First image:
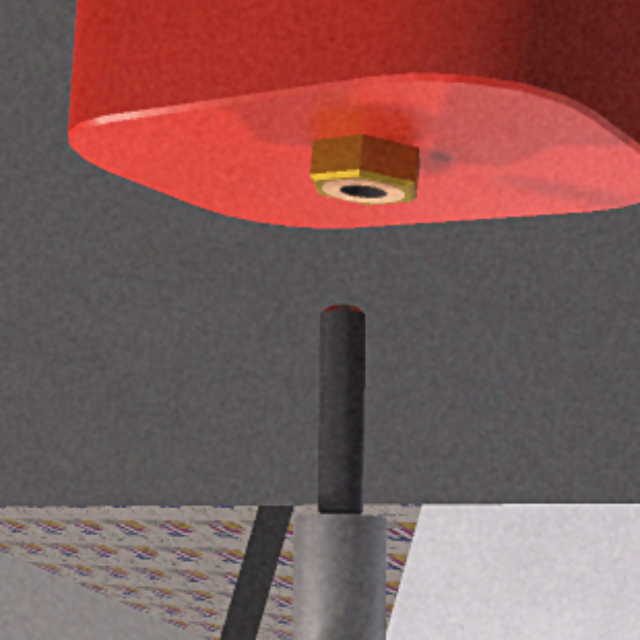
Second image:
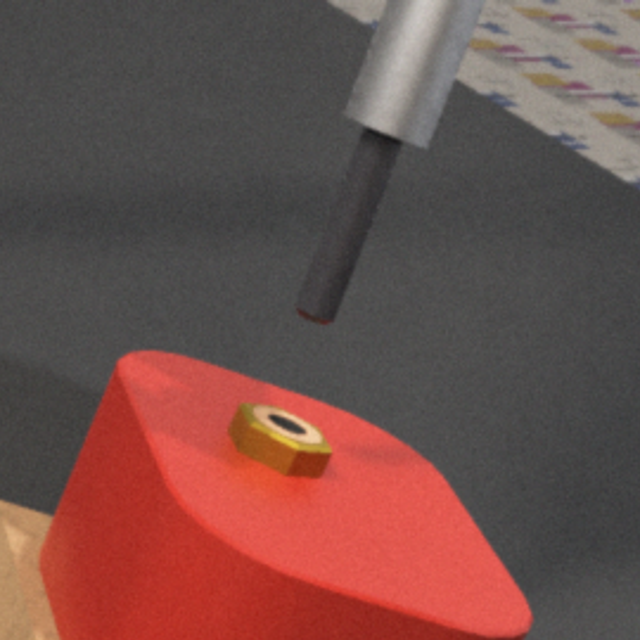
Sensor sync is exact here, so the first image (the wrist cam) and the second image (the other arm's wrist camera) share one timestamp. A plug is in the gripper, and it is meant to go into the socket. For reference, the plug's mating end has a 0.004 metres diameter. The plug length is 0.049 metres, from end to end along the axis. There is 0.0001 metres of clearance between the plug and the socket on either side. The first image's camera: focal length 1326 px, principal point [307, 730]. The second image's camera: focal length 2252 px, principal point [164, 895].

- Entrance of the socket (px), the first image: [363, 191]
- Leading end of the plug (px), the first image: [342, 308]
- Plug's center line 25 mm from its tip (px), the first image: [339, 598]
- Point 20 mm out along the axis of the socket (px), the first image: [340, 425]
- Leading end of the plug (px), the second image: [311, 319]
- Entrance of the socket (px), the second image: [287, 425]
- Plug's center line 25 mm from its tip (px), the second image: [415, 54]
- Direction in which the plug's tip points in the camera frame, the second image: [-0.35, 0.86, 0.37]
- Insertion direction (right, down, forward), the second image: [-0.38, 0.80, 0.47]
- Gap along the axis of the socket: 10.3 mm
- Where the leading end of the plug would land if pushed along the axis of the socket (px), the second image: [267, 416]
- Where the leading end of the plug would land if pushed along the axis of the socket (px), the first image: [355, 184]
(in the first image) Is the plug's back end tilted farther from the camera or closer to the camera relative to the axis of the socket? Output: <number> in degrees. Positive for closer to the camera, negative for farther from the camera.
4
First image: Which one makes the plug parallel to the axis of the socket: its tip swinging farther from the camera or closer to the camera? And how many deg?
Closer, 4°
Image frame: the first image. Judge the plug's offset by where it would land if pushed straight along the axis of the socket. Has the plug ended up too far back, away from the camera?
No
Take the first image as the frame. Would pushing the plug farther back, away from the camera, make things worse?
No
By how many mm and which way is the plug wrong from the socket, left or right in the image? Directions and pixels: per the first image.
0.8 mm left
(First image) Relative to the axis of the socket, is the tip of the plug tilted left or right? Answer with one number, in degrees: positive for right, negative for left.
-5
